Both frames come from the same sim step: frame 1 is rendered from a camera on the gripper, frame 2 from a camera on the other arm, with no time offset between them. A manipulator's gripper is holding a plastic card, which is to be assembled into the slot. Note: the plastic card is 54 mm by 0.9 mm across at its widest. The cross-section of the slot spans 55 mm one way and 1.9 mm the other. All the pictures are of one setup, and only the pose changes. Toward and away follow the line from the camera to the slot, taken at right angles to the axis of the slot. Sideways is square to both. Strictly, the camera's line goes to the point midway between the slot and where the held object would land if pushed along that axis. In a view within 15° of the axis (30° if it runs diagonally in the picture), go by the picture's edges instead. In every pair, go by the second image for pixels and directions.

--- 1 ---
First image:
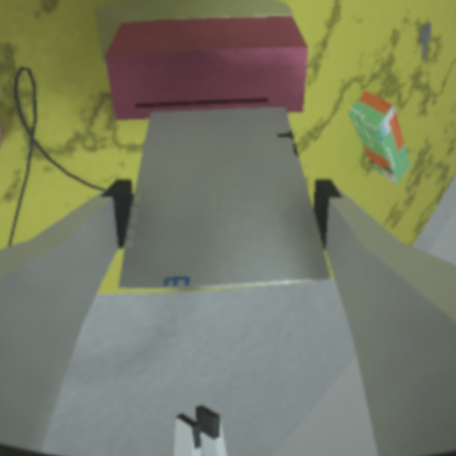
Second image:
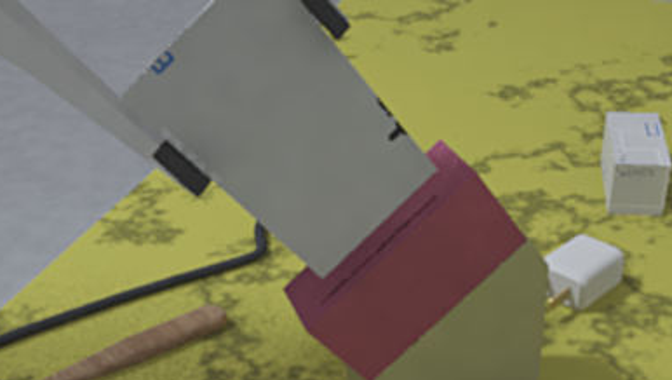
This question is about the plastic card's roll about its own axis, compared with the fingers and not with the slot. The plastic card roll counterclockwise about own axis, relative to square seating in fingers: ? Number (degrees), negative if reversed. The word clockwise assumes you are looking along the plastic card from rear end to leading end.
+0.3
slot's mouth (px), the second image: [376, 250]

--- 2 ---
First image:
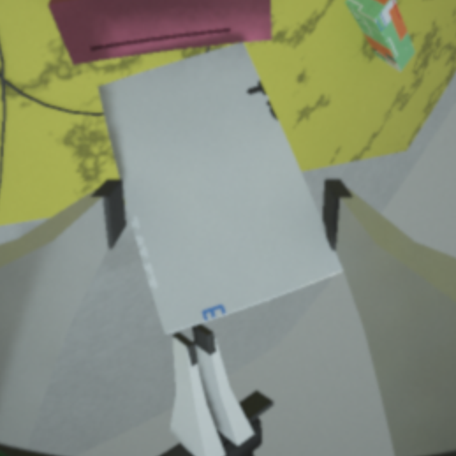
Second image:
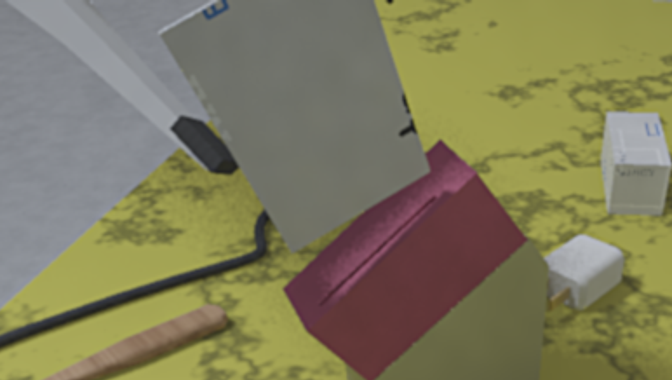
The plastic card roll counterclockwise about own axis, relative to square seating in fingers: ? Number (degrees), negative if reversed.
-0.3
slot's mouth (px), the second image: [376, 250]
